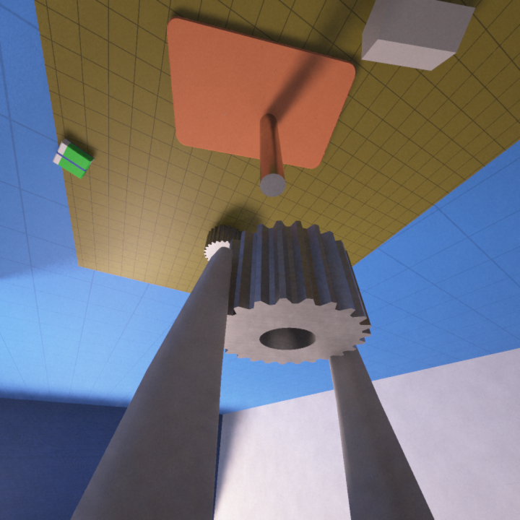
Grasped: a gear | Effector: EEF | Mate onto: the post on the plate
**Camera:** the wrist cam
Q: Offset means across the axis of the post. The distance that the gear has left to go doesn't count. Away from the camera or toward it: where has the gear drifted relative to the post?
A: Away from it
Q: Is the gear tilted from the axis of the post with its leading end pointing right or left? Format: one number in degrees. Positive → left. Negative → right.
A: -1.1
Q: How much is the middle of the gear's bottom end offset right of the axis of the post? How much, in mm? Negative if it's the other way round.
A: 1
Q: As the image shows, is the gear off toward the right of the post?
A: Yes
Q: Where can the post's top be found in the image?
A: (272, 185)
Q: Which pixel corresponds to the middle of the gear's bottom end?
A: (283, 269)
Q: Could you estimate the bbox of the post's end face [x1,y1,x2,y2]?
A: [259, 173, 285, 196]
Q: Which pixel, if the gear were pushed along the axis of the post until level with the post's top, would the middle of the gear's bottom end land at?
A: (275, 186)
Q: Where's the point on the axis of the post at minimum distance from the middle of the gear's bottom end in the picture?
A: (278, 268)
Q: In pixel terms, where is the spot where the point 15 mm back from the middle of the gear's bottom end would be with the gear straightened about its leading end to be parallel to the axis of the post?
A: (287, 317)
